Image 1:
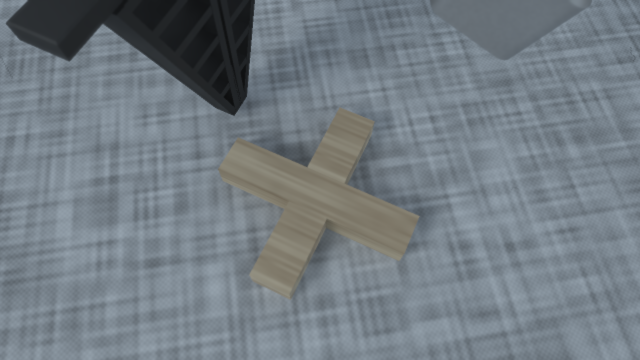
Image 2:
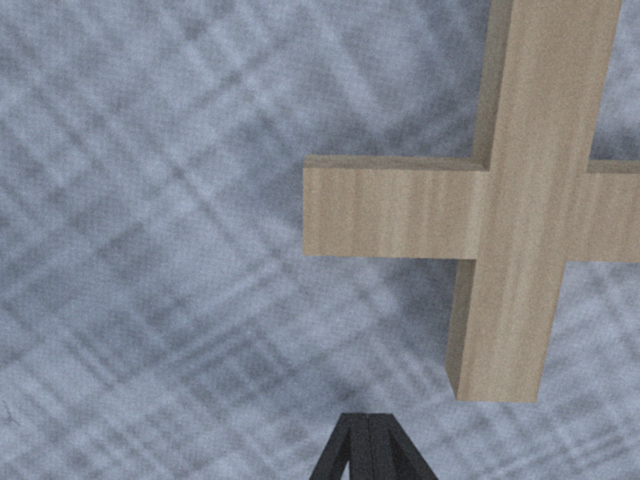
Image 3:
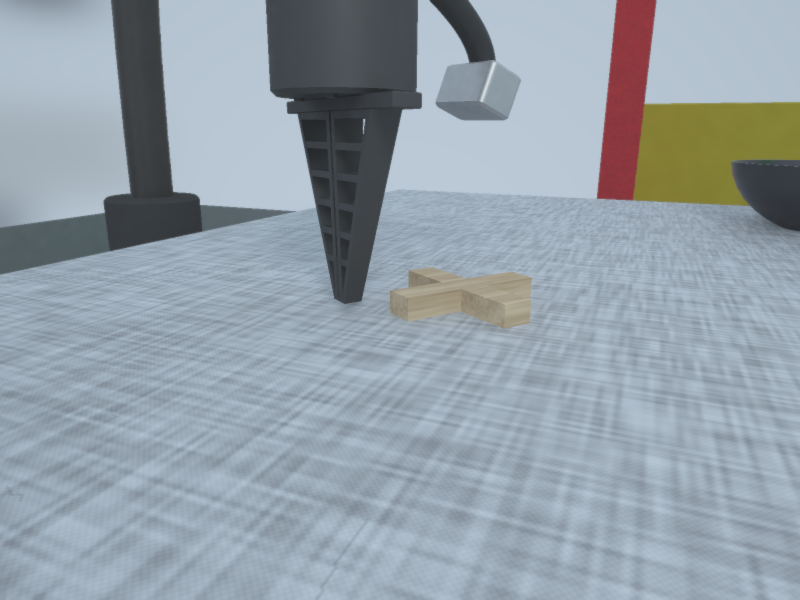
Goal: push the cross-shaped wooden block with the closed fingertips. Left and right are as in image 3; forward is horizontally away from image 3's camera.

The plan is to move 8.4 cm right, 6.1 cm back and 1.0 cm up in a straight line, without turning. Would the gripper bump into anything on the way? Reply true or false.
true
